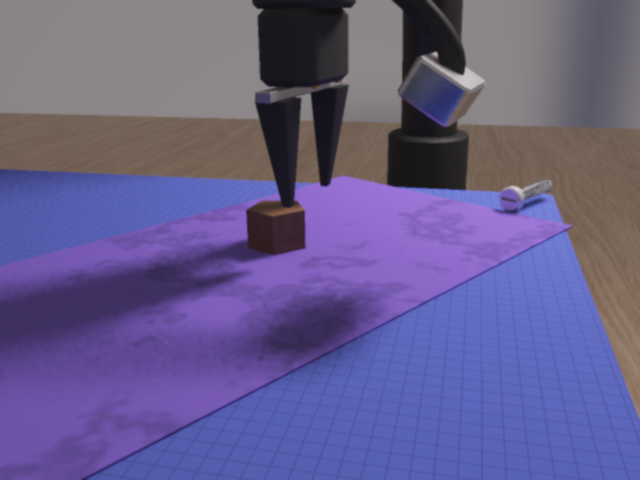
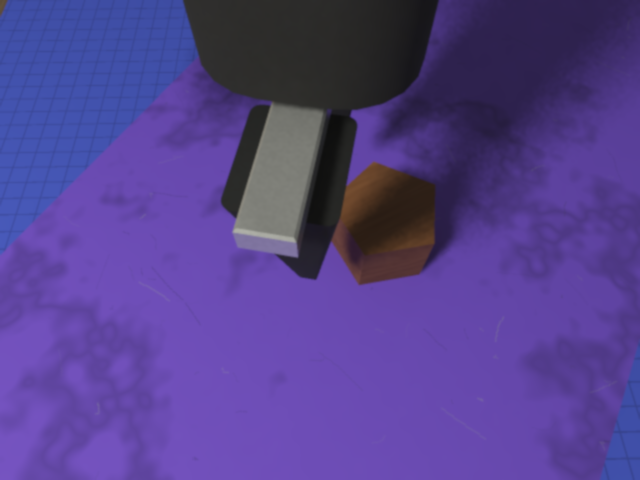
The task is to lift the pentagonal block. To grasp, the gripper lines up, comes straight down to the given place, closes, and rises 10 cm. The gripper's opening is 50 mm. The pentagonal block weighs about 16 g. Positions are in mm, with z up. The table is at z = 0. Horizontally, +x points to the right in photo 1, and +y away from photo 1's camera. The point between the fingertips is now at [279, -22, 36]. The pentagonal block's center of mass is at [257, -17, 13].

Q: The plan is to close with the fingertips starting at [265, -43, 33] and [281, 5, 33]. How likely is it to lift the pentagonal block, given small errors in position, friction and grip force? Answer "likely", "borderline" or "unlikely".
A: unlikely
